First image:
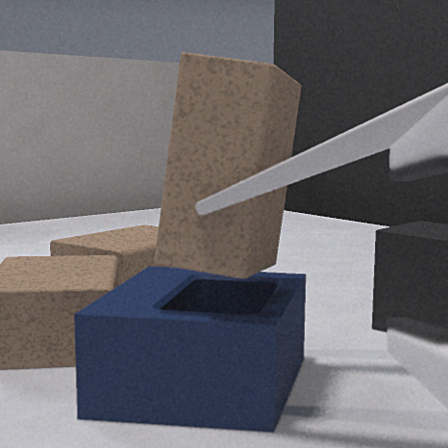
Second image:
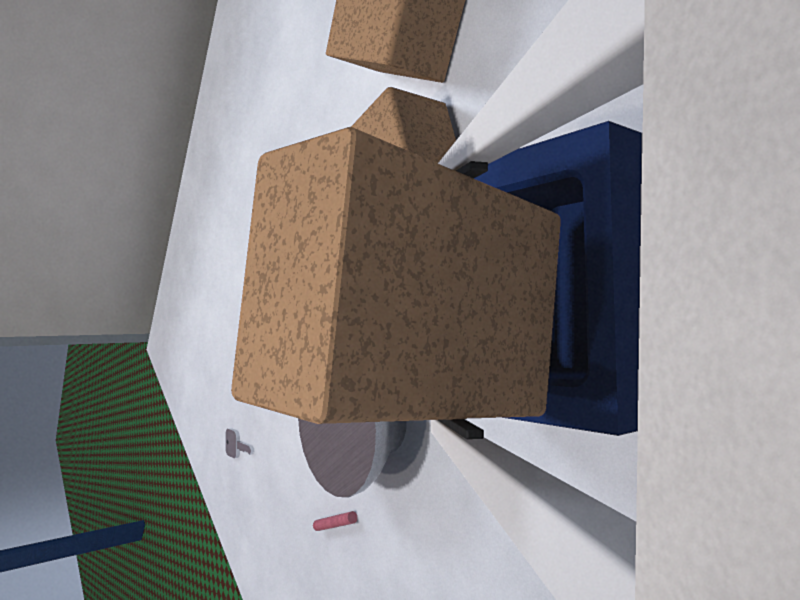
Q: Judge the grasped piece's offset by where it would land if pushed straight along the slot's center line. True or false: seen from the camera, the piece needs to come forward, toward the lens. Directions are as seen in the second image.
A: False
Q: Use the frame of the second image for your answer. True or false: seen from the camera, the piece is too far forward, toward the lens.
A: True
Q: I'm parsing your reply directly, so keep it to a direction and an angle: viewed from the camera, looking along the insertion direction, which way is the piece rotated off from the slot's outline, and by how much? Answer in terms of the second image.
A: clockwise 3°
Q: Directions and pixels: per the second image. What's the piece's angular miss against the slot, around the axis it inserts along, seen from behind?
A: 3 degrees clockwise
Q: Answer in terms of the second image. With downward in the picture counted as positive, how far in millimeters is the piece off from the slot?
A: +10.0 mm
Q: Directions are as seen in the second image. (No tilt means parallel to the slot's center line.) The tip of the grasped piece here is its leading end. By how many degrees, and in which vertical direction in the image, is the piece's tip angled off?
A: 6° down
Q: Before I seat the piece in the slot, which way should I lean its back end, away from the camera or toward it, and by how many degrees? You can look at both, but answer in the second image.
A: Away from the camera, by 6 degrees.
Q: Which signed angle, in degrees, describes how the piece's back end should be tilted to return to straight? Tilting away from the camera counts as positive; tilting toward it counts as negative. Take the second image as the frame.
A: +6°
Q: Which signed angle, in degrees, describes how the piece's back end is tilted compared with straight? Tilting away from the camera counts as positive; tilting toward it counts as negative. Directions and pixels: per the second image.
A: -6°
